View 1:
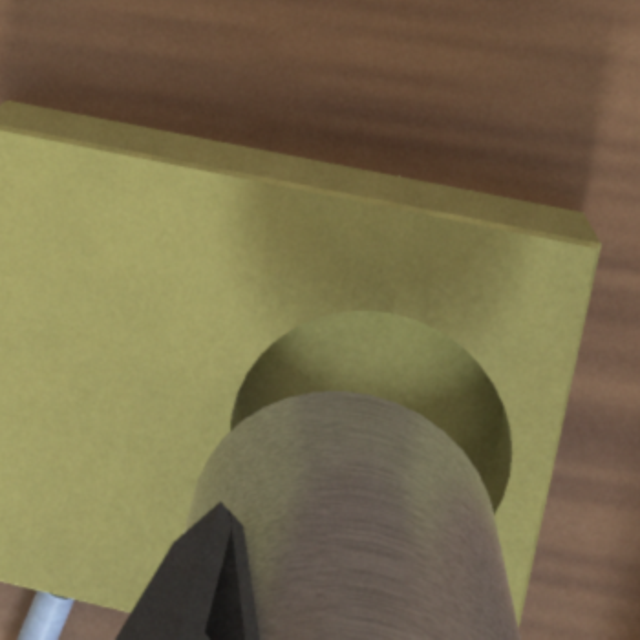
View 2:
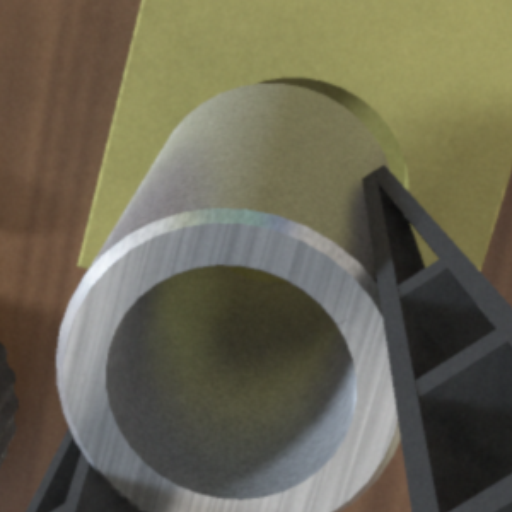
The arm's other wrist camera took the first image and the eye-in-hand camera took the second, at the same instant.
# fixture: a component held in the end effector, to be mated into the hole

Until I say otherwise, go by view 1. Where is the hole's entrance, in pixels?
[368, 445]
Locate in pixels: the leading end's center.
[340, 537]
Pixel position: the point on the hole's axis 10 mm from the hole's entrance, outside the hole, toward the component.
[368, 489]
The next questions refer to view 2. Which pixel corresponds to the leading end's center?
[273, 202]
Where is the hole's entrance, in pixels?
[295, 187]
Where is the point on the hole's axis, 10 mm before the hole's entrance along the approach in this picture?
[291, 210]
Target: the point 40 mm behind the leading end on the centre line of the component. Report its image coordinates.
[240, 340]
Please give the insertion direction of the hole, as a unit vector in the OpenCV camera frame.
[0.08, -0.14, 0.99]
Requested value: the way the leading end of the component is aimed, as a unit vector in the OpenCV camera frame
[0.09, -0.16, 0.98]
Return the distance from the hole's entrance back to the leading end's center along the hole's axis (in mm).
15.8 mm
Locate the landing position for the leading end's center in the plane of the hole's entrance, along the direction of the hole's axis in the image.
[280, 167]
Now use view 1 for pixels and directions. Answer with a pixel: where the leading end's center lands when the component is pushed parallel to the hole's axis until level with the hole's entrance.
[344, 462]
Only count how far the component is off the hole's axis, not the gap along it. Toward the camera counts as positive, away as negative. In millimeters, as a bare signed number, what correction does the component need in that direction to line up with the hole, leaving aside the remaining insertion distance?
2.6
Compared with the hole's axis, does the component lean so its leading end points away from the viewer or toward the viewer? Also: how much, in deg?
toward, 0.3 degrees
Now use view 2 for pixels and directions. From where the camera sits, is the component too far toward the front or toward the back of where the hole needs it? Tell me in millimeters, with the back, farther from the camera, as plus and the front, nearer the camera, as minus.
-2.8 mm
